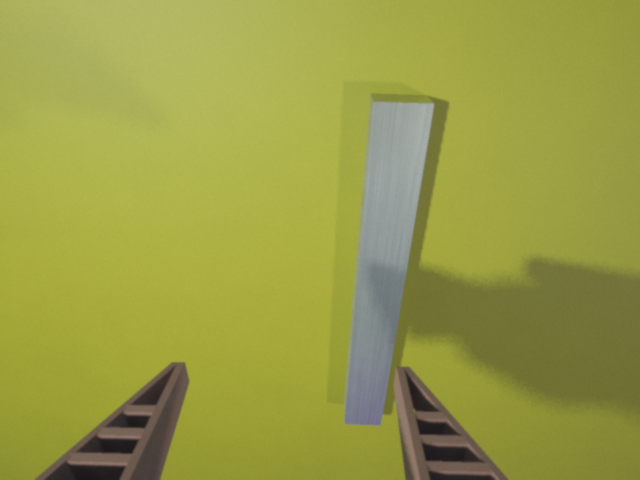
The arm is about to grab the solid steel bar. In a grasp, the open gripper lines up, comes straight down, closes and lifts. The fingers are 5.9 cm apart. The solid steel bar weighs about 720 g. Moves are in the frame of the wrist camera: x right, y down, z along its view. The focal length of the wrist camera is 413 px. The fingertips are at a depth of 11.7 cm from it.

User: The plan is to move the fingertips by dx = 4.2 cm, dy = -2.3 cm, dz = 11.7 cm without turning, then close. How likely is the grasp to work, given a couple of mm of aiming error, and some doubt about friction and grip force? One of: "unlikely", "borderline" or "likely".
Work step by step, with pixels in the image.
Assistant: Open fingertips: [326, 265] and [431, 267]
Their height above the table: 0.5 cm
Way in: clear.
The fingers overlap it by 1.1 cm from their tips.
Width at the pads: 2.5 cm
Once gripped, the pads press on it head-on.
Weight: about 720 g
Center of mass: [376, 295], 1.9 cm horizontally from the middle of where it's gripped
The pads can hold that.
Answer: likely

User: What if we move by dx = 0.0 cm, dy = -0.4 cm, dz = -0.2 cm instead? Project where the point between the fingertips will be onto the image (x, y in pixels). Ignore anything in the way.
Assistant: [290, 360]

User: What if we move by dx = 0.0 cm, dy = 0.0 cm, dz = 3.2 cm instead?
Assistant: [296, 345]
